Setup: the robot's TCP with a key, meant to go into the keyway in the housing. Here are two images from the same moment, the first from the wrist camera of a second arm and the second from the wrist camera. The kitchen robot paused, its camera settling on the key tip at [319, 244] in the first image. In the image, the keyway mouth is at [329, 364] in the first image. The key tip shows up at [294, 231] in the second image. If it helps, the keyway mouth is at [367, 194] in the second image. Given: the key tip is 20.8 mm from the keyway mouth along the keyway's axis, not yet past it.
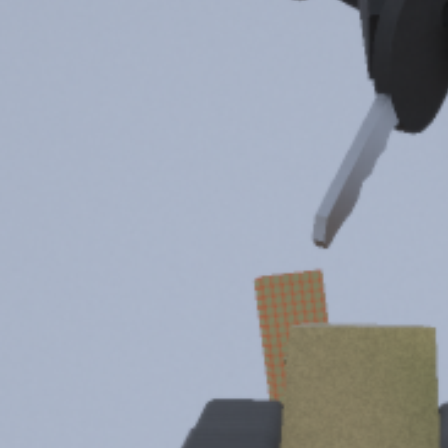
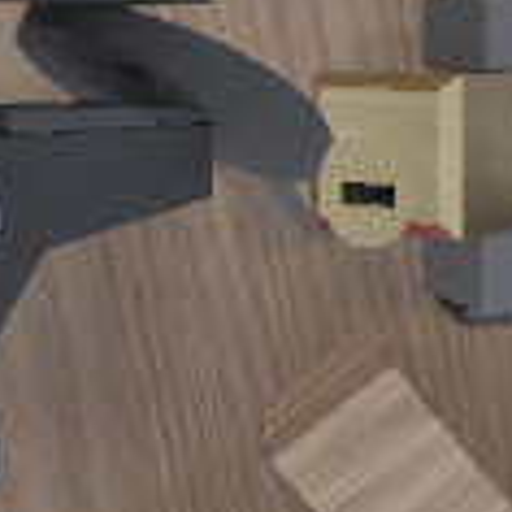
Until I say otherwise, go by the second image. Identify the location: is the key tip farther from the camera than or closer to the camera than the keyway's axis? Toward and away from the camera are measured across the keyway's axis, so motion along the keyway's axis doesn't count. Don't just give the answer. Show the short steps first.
The second image: tip at [294, 231], keyway at [367, 194]
The first image: tip at [319, 244], keyway at [329, 364]
Let g be the gap along the axis, d the offset away from the second image's camera, and s the offset downward in the second image
s ≈ 2.6 mm
In the second image it looks 8.2 mm out along the axis: 0.48 g + 0.87 d - 0.01 s = 8.2
In the first image it looks 18.4 mm out along the axis: 0.81 g - 0.57 d + 0.09 s = 18.4
Solving: g = 20.9 mm, d = -2.1 mm
Answer: Closer
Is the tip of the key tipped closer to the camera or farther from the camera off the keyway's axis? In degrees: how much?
Farther, 20°
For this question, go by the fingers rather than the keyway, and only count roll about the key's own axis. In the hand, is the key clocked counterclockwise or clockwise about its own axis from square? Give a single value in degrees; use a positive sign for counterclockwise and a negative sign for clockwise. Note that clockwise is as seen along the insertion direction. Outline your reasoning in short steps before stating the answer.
Across its tip, its midline runs from [290, 240] to [298, 222]
Square in the fingers, that would run from [293, 241] to [295, 221]
So it's rolled about 17° clockwise
Answer: -17
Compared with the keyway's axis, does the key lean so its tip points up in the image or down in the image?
Down
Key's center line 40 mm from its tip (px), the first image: [421, 45]
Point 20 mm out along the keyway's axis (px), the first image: [333, 259]
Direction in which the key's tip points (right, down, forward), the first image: [-0.41, 0.87, -0.29]
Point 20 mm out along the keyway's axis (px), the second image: [278, 209]
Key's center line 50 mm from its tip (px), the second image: [132, 40]
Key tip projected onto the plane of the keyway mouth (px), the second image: [386, 213]
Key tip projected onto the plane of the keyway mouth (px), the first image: [314, 353]
